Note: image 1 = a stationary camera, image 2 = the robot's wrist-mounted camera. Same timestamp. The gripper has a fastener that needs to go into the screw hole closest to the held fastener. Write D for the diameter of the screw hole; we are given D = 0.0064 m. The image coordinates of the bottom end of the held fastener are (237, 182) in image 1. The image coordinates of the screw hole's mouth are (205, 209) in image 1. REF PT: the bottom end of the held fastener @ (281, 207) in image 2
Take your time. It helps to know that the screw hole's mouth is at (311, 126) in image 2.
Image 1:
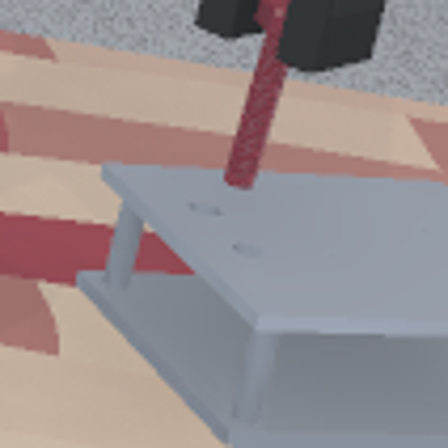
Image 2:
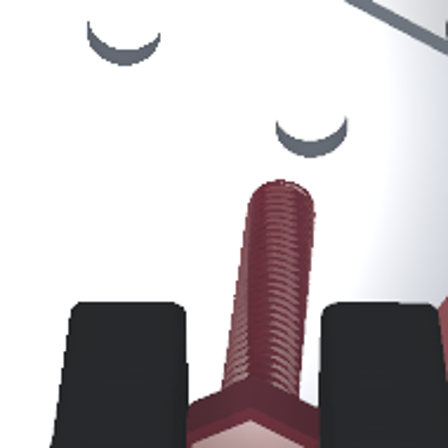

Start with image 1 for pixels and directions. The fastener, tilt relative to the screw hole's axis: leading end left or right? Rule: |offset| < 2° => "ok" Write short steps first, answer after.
Leading end at (237, 182)
20 mm back along its center line: (267, 83)
If it were straight, that would be at (263, 79)
The difference has a component of 4.8 px right
At about 5.59 px/mm, that's 4.8 / 5.59 = 0.9 mm
Its tail end leans asin(0.9 / 20) = 3° that way, so its leading end points left
Answer: left

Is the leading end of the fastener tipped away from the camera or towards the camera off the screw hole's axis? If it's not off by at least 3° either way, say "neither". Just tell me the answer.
away

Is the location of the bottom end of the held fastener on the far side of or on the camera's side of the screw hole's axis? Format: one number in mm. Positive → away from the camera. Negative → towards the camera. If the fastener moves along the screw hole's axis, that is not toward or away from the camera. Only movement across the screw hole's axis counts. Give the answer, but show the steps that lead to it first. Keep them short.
Image 1: leading end at (237, 182), screw hole at (205, 209)
Image 2: leading end at (281, 207), screw hole at (311, 126)
Let g be the gap along the axis, d the offset away from image 1's camera, and s the offset to the right in image 1
s ≈ 4.5 mm
In image 1 it looks 6.2 mm out along the axis: 0.94 g + 0.33 d = 6.2
In image 2 it looks 6.7 mm out along the axis: 0.52 g + 0.77 d + 0.38 s = 6.7
Solving: g = 5.7 mm, d = 2.7 mm
Answer: 2.7
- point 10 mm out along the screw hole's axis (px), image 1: (217, 158)
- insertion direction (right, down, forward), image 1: [-0.20, 0.92, 0.32]
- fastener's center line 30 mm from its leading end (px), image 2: (256, 424)
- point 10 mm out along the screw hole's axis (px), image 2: (314, 190)
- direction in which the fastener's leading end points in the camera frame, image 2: [0.09, -0.58, 0.81]
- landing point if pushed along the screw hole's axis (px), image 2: (281, 171)
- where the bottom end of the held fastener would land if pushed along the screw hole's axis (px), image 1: (230, 210)
